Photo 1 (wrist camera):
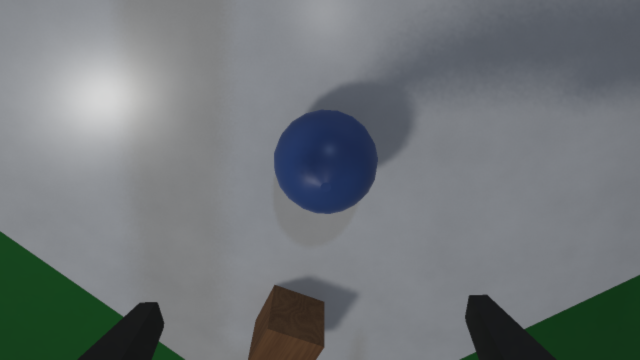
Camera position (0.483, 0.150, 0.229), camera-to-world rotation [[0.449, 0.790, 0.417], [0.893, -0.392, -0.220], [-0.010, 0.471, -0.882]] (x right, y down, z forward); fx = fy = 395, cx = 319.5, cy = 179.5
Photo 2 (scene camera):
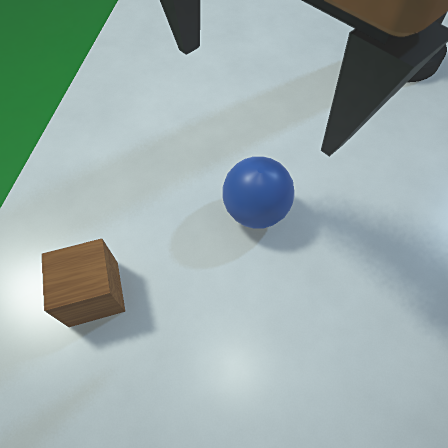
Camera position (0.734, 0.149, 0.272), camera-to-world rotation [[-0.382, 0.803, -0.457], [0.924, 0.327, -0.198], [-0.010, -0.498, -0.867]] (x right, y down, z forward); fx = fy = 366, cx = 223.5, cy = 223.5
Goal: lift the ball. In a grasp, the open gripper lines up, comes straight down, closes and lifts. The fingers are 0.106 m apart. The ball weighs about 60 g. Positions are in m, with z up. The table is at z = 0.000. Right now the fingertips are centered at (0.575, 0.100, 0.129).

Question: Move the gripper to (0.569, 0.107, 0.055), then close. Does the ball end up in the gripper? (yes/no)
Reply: no

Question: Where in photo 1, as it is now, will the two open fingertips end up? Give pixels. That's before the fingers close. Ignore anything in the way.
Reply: (219, 189) and (430, 182)
